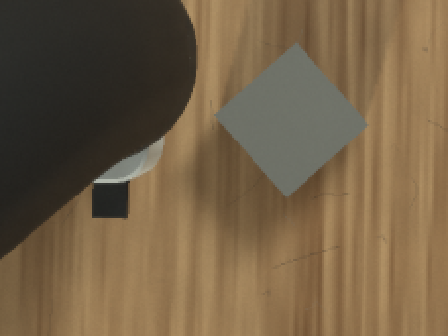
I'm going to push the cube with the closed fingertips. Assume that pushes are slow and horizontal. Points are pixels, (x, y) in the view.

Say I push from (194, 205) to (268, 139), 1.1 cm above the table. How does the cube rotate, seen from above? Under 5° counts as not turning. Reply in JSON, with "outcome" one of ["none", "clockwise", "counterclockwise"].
{"outcome": "none"}
